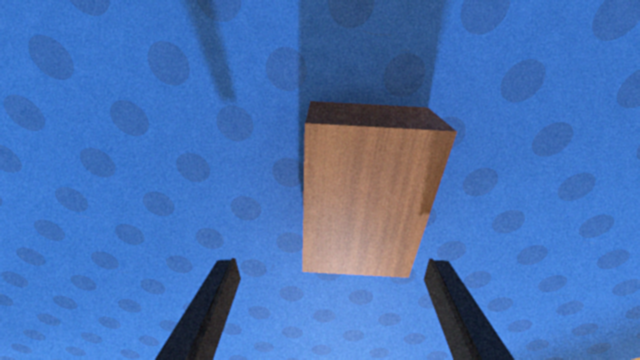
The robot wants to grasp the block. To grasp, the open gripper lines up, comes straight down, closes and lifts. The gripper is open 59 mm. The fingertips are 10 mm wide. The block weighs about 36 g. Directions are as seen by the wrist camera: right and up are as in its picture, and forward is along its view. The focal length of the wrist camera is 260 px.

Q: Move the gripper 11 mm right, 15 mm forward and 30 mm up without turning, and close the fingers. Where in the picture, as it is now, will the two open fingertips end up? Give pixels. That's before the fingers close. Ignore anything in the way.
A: (281, 174) and (440, 172)

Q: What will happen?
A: It's held firmly, and lifts cleanly.
